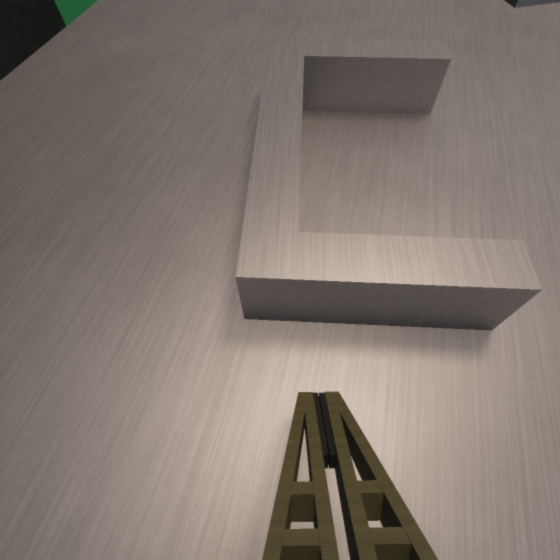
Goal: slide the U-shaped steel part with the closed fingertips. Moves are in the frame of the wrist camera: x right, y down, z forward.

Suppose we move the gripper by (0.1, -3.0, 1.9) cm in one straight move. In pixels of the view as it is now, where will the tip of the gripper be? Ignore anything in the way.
(316, 285)

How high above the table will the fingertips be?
1.0 cm

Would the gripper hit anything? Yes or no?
Yes
